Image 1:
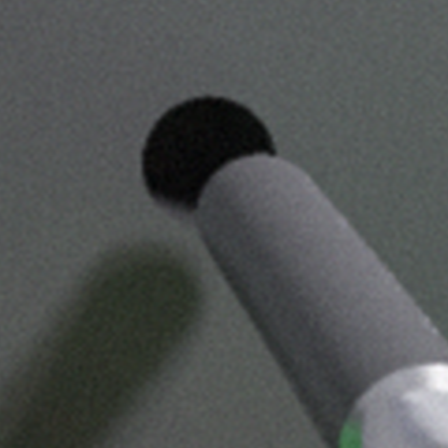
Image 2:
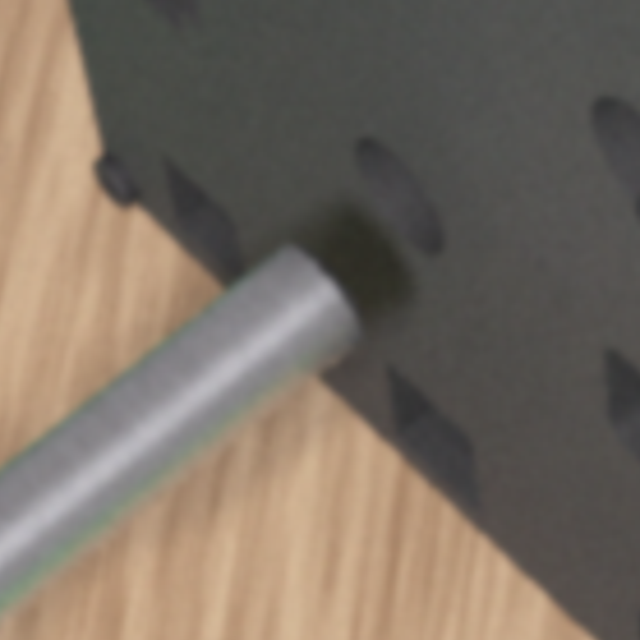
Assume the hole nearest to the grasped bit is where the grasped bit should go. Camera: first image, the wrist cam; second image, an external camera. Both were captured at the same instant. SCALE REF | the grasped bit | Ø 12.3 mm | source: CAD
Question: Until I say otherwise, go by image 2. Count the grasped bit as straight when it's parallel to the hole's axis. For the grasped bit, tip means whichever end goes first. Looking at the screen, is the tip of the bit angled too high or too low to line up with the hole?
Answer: Too high

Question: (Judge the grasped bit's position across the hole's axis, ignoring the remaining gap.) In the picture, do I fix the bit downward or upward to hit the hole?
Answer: Fix it upward in the picture.

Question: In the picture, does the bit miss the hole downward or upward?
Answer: It misses downward in the picture.

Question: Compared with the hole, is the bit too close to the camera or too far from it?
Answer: Too far

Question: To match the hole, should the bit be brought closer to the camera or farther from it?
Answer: Closer

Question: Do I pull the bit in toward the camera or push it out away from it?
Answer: Pull it in toward the camera, 1 mm.

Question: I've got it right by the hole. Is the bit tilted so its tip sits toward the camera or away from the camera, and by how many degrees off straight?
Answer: Tip toward the camera, 5°

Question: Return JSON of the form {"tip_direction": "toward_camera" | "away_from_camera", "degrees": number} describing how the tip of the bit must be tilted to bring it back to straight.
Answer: {"tip_direction": "away_from_camera", "degrees": 5}
